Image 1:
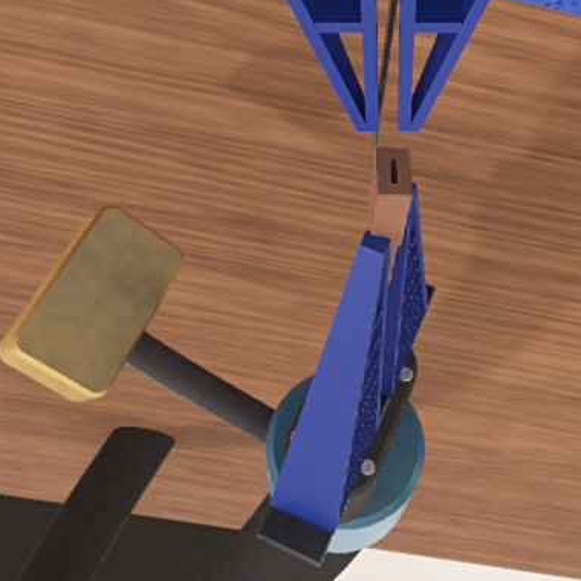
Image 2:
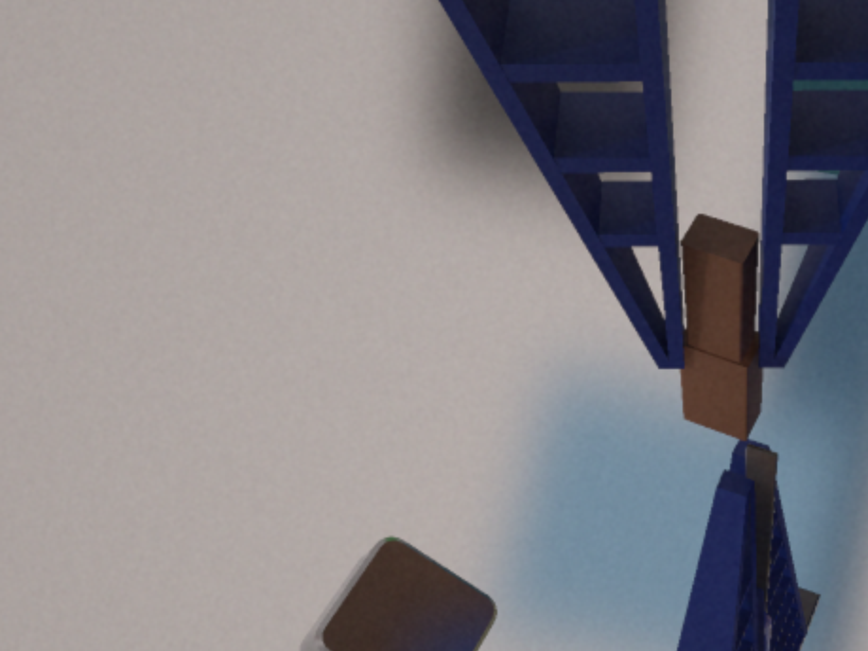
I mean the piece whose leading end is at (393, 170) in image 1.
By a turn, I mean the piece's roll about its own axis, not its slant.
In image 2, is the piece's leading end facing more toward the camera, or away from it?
Away
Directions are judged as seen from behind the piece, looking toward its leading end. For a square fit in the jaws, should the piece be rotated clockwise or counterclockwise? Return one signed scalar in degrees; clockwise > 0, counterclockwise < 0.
-24
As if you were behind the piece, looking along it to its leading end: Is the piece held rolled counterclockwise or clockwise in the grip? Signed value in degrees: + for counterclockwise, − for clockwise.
-24
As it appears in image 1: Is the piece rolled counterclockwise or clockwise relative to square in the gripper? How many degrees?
Counterclockwise, 24°
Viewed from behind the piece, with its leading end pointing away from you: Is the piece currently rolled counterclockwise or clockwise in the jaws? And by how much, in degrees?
Clockwise, 24°
